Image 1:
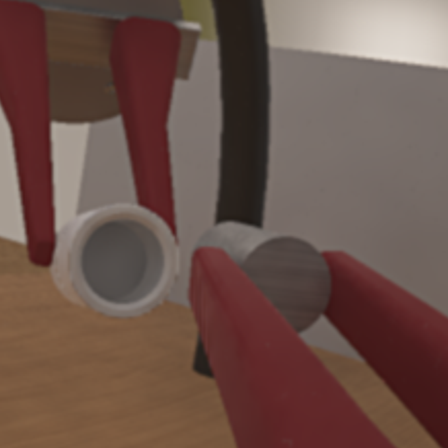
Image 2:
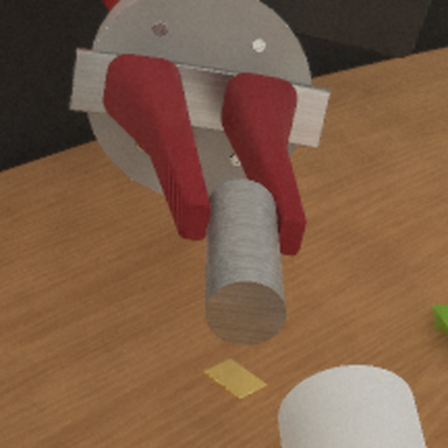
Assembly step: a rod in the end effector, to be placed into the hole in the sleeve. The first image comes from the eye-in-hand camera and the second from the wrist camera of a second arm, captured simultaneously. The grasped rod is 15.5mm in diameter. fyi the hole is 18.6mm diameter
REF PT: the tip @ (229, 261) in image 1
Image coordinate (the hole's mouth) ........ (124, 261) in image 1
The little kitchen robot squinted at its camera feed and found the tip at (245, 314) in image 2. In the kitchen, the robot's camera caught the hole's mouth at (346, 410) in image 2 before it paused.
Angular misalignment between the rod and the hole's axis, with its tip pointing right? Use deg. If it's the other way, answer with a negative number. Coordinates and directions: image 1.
5.6

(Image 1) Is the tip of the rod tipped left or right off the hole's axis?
Right

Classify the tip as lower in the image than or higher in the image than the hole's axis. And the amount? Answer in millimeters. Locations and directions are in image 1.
0.1 mm higher
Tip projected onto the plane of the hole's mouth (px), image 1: (199, 260)
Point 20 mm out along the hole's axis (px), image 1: (145, 262)
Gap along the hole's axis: 21.1 mm
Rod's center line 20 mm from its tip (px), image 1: (254, 273)
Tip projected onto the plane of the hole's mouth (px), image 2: (256, 398)
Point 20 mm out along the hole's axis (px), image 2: (329, 331)

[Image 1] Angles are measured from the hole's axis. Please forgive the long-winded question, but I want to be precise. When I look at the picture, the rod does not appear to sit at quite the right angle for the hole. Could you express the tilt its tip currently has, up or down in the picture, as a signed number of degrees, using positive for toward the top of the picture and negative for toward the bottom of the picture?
+5.2°

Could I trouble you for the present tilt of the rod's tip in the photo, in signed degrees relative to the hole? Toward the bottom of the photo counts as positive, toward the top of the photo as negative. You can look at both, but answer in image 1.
-5.2°

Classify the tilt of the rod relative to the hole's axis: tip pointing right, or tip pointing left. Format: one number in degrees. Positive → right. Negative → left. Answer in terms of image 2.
-3.0

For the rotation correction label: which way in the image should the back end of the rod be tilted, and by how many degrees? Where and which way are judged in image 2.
Left, 3.0°
